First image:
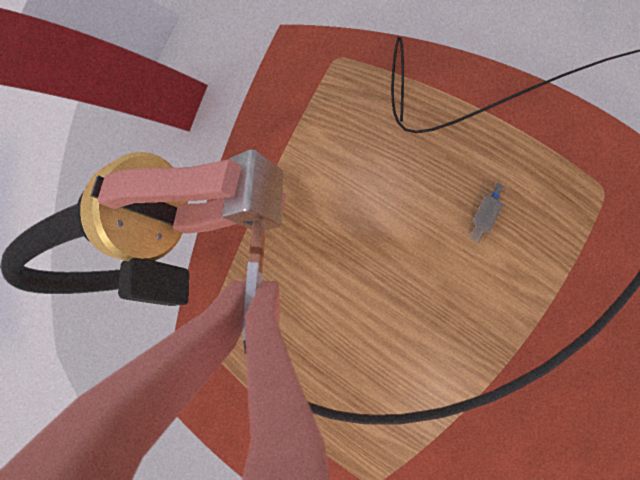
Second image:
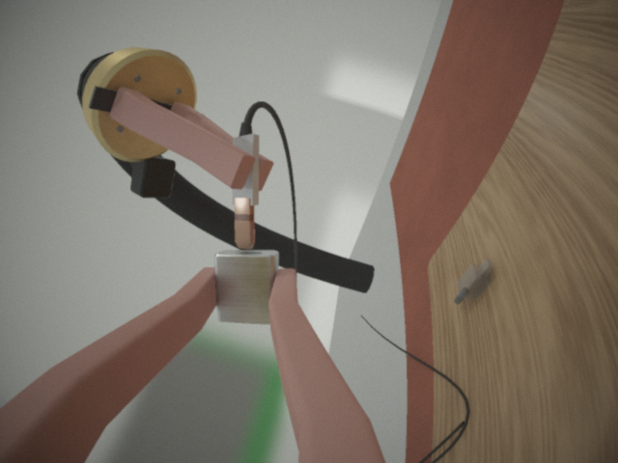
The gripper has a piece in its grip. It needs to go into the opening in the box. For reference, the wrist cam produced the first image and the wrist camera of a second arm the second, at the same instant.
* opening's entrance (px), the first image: (253, 223)
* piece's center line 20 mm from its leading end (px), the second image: (245, 201)

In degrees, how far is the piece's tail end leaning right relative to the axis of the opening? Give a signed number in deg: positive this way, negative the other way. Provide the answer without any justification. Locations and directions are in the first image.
-3
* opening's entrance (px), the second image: (251, 252)

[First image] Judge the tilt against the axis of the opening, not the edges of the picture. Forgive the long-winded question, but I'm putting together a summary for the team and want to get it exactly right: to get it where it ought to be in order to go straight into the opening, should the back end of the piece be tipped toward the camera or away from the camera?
Toward
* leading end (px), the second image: (246, 248)

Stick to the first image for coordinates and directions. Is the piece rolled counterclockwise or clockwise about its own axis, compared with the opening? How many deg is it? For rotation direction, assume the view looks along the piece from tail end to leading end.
29 degrees clockwise

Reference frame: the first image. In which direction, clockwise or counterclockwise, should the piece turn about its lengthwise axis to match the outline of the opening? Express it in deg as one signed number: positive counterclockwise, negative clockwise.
29

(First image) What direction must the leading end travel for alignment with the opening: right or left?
left

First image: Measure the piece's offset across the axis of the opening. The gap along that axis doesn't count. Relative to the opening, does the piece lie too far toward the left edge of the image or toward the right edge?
It lies too far toward the right edge.
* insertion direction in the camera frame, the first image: [-0.01, -0.96, 0.28]
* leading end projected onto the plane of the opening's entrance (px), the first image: (260, 218)
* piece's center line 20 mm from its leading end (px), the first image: (255, 268)
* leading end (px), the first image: (260, 220)

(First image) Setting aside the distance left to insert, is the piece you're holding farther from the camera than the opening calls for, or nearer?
Nearer

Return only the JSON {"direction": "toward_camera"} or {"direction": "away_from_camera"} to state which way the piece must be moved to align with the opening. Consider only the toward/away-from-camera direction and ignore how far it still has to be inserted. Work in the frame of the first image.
{"direction": "away_from_camera"}
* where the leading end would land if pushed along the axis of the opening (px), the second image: (246, 250)
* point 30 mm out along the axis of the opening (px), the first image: (250, 292)

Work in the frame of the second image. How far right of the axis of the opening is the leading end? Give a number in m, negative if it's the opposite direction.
-0.002
